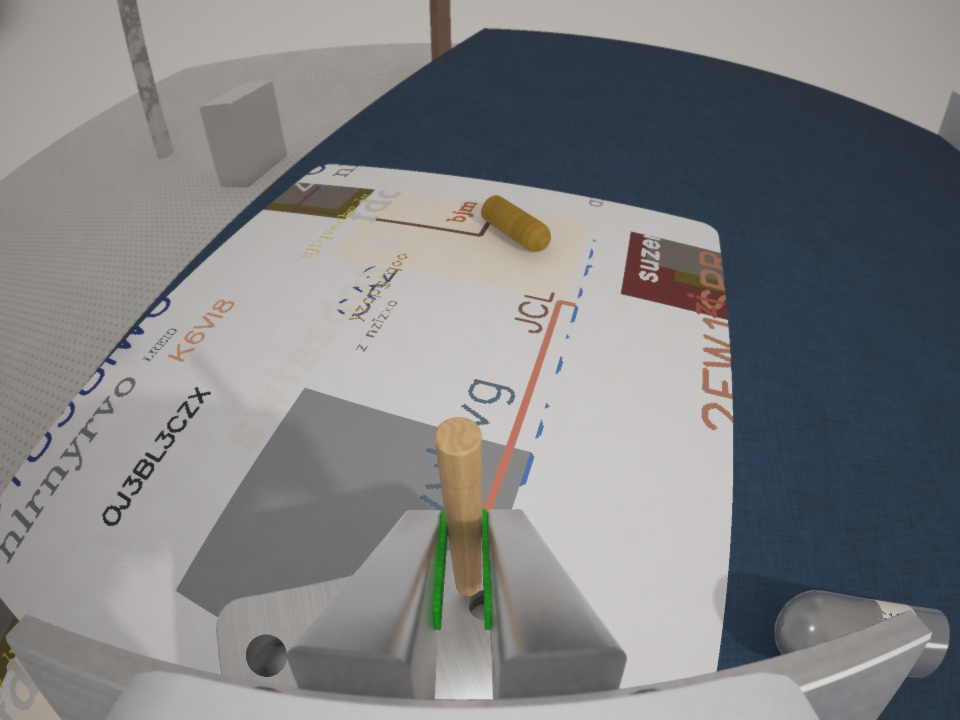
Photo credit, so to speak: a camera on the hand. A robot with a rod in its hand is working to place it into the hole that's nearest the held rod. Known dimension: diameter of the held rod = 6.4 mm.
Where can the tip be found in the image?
(468,584)
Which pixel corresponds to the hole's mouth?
(485,605)
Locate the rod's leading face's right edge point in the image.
(481,583)
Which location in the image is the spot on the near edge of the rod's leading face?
(468,596)
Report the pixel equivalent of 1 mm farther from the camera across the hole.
3.7
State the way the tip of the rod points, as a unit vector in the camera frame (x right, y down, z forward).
[0.00, 0.69, 0.72]
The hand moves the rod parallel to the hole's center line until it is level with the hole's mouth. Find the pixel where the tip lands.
(469,592)
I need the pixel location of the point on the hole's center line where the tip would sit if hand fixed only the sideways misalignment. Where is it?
(485,598)
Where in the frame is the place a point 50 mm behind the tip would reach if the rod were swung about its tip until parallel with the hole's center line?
(461,488)
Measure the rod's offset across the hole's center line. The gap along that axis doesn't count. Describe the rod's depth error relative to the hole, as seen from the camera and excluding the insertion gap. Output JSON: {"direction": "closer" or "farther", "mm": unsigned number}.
{"direction": "farther", "mm": 4}
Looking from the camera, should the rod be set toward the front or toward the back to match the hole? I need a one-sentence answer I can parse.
It should be set toward the front.
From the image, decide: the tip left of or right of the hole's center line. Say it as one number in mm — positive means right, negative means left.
-4
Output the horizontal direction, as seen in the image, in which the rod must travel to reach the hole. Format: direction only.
right
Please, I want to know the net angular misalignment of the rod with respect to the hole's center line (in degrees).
0°
